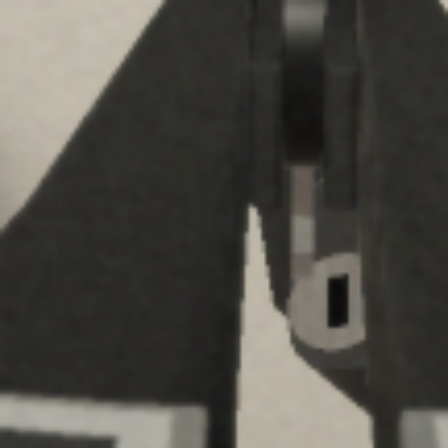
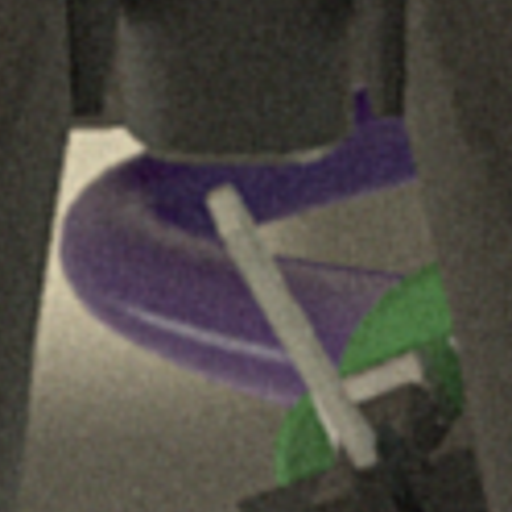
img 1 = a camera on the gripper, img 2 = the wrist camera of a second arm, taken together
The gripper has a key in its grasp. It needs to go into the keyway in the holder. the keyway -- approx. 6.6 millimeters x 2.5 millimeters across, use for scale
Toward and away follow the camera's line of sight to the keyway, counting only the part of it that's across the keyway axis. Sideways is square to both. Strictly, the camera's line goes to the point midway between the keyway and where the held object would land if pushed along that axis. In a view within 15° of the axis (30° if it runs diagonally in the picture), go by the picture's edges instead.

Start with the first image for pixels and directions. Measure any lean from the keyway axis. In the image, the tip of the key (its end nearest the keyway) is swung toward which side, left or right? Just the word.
left

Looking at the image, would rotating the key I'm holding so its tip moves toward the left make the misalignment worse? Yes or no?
Yes

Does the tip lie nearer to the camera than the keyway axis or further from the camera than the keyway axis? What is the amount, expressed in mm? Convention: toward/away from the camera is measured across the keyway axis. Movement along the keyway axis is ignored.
nearer, 1.8 mm

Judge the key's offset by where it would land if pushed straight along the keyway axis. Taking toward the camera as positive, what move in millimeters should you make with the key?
-1.8 mm

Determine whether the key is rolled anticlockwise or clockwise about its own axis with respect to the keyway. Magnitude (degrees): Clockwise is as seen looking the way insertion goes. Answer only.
anticlockwise, 2°
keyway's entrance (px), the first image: (338, 301)
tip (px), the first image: (302, 273)
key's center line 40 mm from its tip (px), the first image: (303, 42)
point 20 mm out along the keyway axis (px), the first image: (257, 221)
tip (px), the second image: (218, 192)
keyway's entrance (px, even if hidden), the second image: (207, 93)
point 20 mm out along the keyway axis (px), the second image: (213, 285)
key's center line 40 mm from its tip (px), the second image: (400, 505)
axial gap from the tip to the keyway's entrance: 10.8 mm
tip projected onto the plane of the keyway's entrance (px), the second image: (215, 87)
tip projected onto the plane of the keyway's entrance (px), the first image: (344, 313)

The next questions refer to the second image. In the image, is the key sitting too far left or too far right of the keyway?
Right
